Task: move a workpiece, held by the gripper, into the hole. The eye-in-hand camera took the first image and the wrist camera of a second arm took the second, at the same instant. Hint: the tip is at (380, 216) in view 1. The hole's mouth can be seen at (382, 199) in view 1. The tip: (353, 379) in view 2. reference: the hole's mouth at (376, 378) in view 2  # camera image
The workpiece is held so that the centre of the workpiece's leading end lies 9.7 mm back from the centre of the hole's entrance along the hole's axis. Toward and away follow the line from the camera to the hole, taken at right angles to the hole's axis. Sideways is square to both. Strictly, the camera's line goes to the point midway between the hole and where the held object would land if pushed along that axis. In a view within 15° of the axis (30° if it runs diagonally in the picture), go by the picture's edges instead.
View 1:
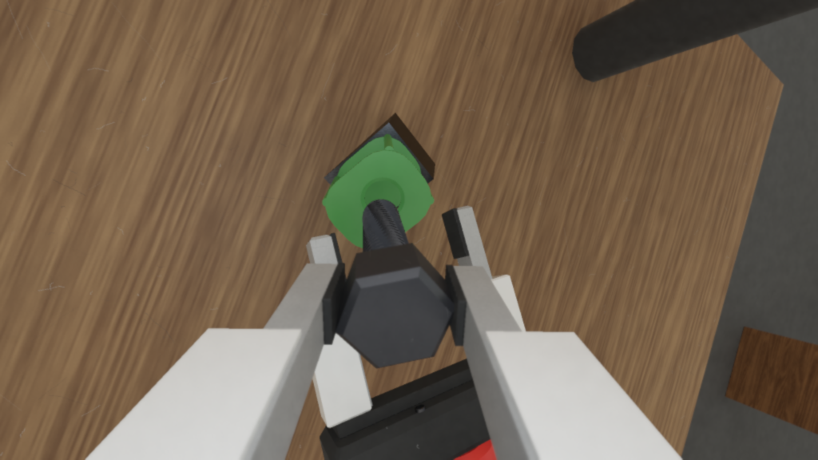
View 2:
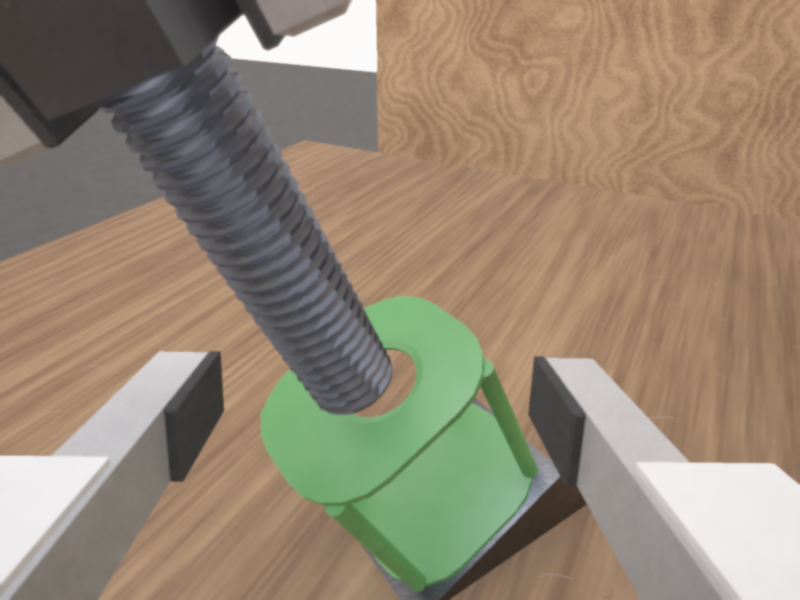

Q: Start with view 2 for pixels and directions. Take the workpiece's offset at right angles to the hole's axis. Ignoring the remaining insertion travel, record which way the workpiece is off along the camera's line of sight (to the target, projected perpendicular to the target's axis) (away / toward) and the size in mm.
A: Toward, 4.9 mm

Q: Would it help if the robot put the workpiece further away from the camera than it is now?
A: Yes

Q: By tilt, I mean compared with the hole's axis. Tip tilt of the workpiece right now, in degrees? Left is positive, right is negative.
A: +3°

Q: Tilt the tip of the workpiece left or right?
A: Right

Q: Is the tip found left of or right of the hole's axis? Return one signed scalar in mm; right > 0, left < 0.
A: -4.5

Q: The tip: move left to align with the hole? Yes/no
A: No

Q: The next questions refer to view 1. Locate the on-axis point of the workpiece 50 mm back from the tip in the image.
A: (386, 254)

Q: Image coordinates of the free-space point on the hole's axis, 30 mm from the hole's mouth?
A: (382, 217)

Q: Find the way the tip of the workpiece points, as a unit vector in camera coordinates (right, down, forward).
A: [-0.12, -0.35, 0.93]

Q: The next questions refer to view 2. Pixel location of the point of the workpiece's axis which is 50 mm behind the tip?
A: (245, 208)

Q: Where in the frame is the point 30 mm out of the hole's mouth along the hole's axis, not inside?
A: (321, 299)

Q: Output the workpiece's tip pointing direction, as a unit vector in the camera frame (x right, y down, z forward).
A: [0.31, 0.67, 0.67]

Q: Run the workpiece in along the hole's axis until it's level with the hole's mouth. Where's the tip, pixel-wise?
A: (370, 402)

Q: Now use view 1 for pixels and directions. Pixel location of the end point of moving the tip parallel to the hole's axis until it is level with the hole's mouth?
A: (380, 210)

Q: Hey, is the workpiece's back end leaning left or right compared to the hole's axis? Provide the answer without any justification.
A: Right
